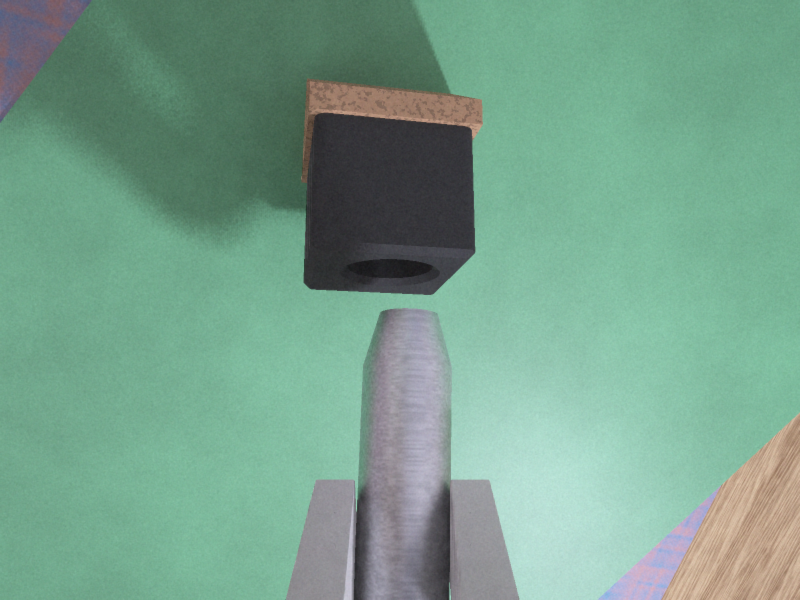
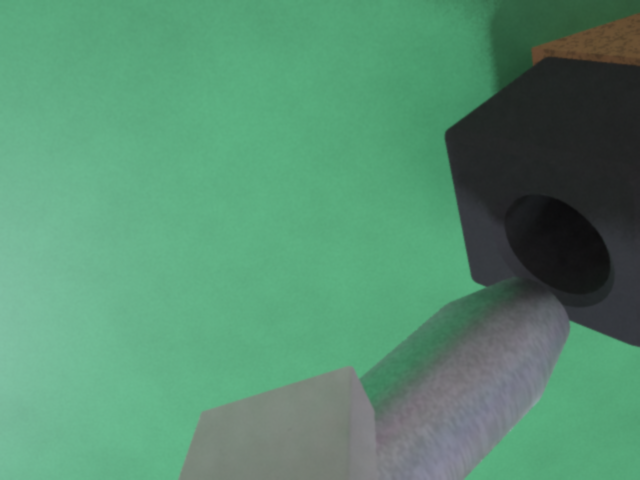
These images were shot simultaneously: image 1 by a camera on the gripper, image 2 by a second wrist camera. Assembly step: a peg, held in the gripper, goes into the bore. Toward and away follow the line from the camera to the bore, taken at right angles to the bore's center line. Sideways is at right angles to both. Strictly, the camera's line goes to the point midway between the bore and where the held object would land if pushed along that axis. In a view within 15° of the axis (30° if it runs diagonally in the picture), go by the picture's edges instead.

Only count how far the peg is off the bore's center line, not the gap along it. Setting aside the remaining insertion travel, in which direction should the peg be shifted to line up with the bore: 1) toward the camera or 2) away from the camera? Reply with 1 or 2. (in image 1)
2
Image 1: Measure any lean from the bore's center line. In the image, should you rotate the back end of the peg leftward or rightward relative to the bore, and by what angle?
Rightward, 2°
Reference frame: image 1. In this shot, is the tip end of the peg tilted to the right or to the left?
It's tilted to the right.
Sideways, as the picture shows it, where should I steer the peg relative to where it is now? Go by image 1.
Further left
